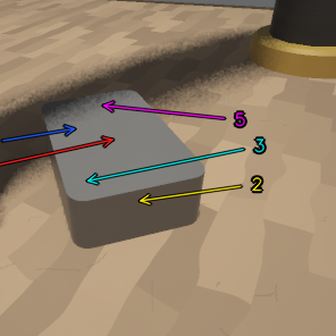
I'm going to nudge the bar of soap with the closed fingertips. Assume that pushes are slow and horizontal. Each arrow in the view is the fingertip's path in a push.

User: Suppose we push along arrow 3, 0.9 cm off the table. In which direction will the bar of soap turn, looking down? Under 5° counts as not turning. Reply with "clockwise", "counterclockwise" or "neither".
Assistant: clockwise
